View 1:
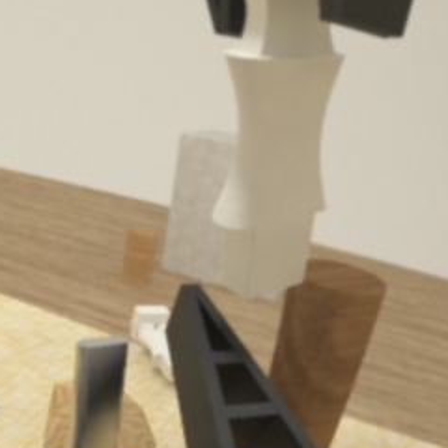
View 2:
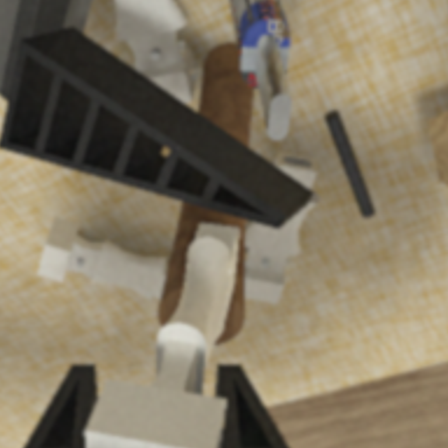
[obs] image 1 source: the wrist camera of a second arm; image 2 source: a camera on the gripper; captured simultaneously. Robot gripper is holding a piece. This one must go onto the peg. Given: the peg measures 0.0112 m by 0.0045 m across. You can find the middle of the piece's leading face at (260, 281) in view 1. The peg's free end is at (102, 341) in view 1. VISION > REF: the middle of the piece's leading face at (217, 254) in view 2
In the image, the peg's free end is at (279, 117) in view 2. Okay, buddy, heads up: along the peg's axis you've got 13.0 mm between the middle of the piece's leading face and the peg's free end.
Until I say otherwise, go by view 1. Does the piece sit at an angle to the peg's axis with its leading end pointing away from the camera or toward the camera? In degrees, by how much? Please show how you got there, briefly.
If it were straight, the piece would be seen about 78° from end-on
It's seen about 62° from end-on
Its rear end leans 78 - 62 = 16° toward the camera, so its leading end points away from the camera
Final answer: Away, 16 degrees
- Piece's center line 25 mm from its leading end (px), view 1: (278, 159)
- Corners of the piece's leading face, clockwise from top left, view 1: (216, 280), (274, 263), (303, 283), (245, 301)
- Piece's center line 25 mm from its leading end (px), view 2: (198, 318)
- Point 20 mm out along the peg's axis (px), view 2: (291, 172)
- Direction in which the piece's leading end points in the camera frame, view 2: [0.22, -0.58, 0.79]
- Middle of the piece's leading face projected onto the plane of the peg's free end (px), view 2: (214, 218)
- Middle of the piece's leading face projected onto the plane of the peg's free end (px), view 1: (252, 344)
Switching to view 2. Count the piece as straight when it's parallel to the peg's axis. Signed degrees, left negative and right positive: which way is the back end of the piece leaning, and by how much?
-11°
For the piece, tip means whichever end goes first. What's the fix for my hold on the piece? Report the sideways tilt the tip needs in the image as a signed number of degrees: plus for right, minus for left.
-11°
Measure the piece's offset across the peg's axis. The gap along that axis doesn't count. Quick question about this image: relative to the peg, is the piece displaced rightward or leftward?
It's displaced leftward.
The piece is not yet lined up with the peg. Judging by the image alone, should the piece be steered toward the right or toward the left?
Toward the right
